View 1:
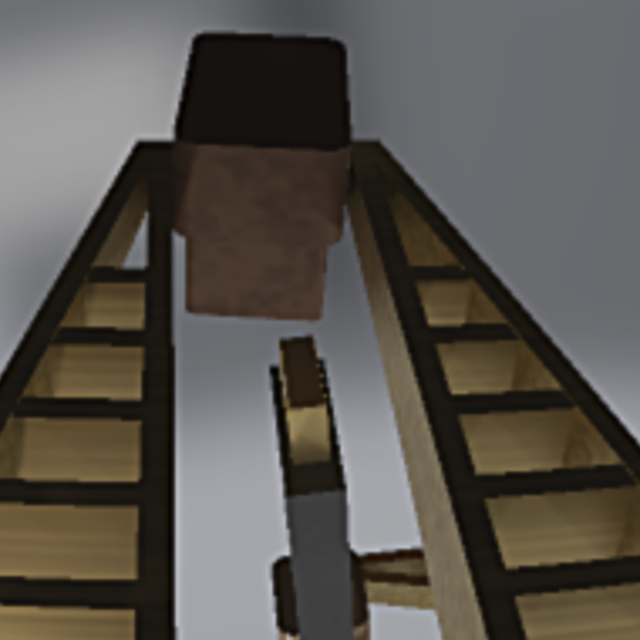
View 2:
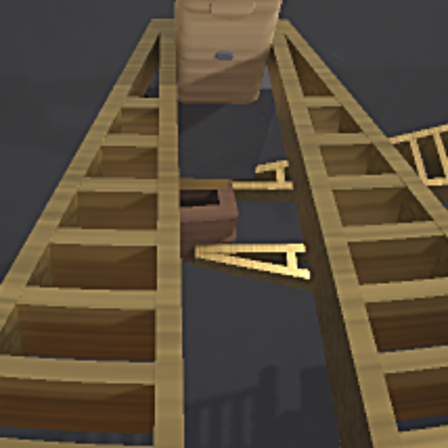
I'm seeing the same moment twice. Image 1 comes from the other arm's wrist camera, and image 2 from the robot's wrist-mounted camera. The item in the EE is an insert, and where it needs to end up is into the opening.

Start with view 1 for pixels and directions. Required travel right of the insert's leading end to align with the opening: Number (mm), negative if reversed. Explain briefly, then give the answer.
Tip at [301, 371], opening at [257, 257]
Gap along the axis ≈ 19.8 mm
Pushed straight in, it lands at [312, 252]
Its miss has a component of 54.4 px right
Scale that way ≈ 8.02 px/mm
Offset = 54.4 / 8.02 = 6.8 mm
So: -6.8
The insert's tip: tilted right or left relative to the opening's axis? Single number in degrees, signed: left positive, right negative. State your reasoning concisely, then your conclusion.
Tip at [301, 371]
50 mm back along its center line: [318, 579]
If it were straight, that would be at [277, 598]
The difference has a component of 39.3 px right
At about 6.15 px/mm, that's 39.3 / 6.15 = 6.4 mm
Its tail end leans asin(6.4 / 50) = 7° that way, so its tip points left
So: 7
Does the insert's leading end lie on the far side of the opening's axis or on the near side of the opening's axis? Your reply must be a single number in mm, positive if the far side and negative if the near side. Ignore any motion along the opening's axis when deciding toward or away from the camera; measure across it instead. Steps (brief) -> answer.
View 1: tip at [301, 371], opening at [257, 257]
View 2: tip at [197, 181], opening at [191, 197]
Let g be the gap along the axis, d the offset away from view 1's camera, and s the offset to the right in view 1
s ≈ 6.8 mm
In view 1 it looks 15.2 mm out along the axis: 0.81 g - 0.58 d + 0.02 s = 15.2
In view 2 it looks 0.6 mm across the axis (right is positive): -0.94 d + 0.35 s = 0.6
Solving: g = 20.0 mm, d = 1.9 mm
So: 1.9
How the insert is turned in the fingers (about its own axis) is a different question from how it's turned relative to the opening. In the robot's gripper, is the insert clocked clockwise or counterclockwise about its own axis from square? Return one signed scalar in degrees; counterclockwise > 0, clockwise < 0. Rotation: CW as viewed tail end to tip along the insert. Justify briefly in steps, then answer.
Across its tip, its midline runs from [283, 373] to [319, 369]
Square in the fingers, that would run from [283, 373] to [319, 369]
So it's rolled about 0°
So: 0
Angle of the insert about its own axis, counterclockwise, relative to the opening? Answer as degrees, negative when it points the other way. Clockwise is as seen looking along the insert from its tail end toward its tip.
-7
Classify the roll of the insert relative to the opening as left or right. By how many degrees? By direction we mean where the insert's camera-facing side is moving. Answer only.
Right, 7 degrees
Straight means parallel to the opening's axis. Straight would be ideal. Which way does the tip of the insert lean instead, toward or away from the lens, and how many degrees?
Toward the lens, 5°
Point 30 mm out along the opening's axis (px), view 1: [246, 431]
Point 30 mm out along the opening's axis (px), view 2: [205, 137]
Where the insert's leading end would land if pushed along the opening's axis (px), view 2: [188, 218]
